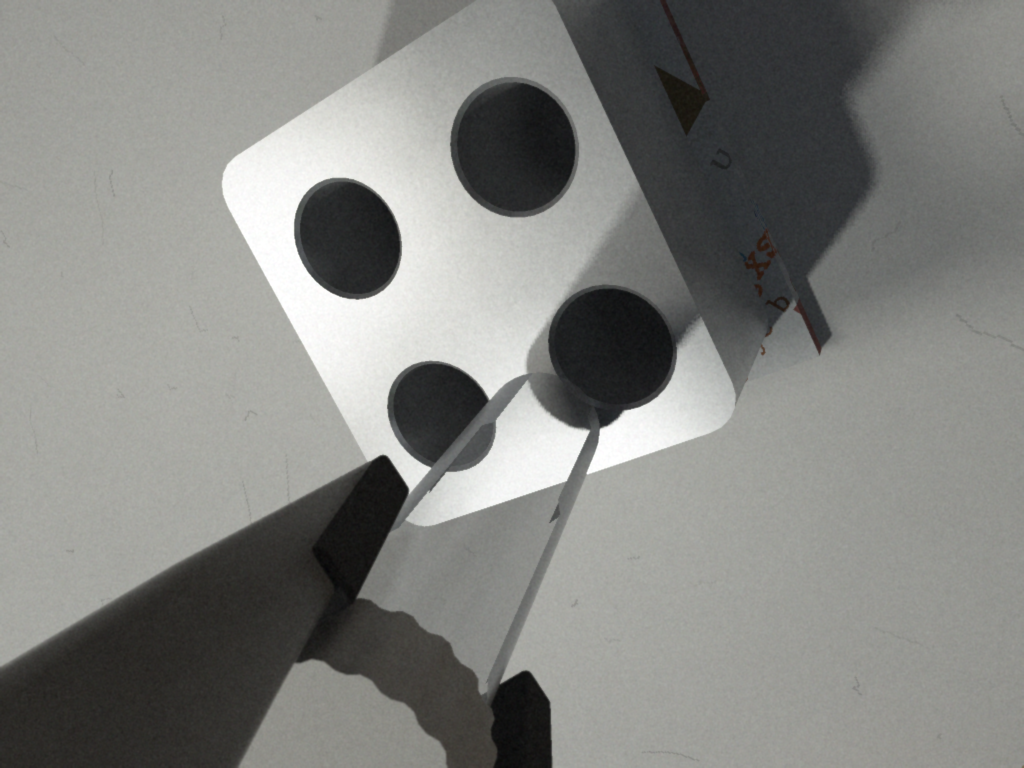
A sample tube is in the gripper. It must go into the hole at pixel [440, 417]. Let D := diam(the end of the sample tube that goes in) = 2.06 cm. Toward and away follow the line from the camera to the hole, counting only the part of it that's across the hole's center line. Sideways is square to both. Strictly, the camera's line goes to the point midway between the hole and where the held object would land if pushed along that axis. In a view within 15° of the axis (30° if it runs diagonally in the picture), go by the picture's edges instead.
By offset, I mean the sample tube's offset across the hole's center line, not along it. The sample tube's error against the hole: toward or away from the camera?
Toward

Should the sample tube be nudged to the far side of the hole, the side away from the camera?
Yes

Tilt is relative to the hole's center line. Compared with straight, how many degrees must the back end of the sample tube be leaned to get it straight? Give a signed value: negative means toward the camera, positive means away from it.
+10°
